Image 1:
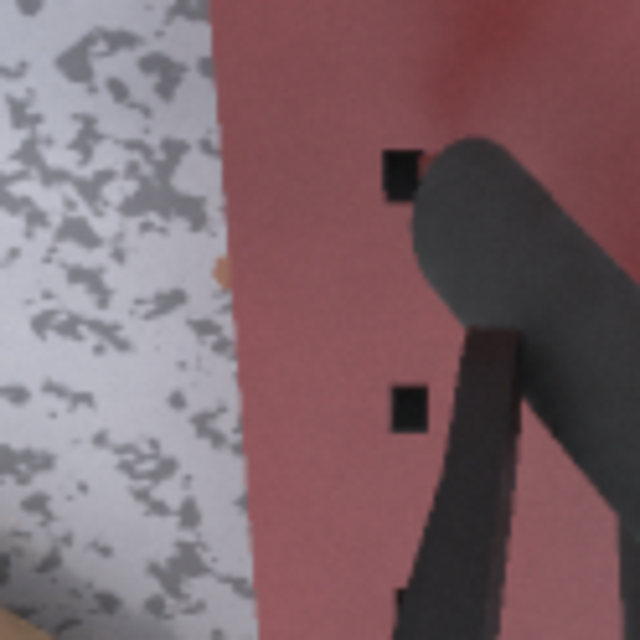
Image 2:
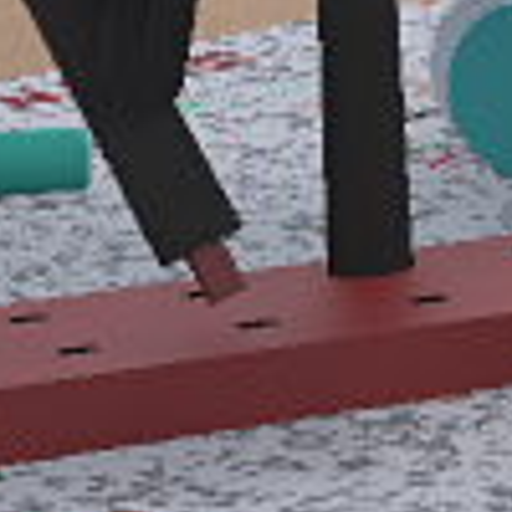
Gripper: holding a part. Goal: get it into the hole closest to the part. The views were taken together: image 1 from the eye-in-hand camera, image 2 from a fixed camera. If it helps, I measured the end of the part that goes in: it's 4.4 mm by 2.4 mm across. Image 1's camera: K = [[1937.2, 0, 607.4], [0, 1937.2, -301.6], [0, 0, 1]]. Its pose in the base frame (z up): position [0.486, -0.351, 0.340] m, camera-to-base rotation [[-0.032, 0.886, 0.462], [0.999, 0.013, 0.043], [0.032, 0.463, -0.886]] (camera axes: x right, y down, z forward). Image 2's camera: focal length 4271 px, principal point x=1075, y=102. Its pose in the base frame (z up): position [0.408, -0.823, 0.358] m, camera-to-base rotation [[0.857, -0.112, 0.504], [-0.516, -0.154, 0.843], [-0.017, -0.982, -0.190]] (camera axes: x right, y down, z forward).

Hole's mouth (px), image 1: x=403, y=177
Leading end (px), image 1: x=437, y=183
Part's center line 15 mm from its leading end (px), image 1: x=522, y=277
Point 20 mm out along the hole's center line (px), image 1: x=382, y=415
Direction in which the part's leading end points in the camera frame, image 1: [-0.40, -0.14, 0.91]
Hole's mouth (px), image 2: x=256, y=324
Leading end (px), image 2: x=229, y=296
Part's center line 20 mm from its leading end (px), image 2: x=148, y=145
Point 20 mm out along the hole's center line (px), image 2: x=247, y=156
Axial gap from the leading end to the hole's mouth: 3 mm
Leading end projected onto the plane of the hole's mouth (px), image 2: x=230, y=322
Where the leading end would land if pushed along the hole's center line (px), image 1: x=440, y=150

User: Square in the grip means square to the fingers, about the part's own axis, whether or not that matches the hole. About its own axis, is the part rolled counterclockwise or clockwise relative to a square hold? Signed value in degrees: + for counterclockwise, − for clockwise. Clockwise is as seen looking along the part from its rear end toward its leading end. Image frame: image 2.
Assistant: 6

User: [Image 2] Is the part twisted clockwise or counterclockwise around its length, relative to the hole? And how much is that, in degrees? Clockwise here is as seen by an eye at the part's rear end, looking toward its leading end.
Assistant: 0°

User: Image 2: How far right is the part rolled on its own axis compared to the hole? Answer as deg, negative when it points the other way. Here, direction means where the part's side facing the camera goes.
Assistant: 0

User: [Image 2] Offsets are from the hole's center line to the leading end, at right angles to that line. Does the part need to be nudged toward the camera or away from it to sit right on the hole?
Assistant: Toward it

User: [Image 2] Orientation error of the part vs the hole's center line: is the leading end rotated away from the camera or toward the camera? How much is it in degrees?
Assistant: 15° toward

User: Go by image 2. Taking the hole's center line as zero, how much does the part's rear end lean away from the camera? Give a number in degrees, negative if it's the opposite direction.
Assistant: 15

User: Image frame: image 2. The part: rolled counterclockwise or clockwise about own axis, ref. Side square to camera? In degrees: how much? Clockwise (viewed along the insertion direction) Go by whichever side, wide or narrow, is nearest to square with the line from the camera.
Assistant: Unclear from this view: probably between 7° clockwise and 55° counterclockwise. I'd look again from closer, or from another side.
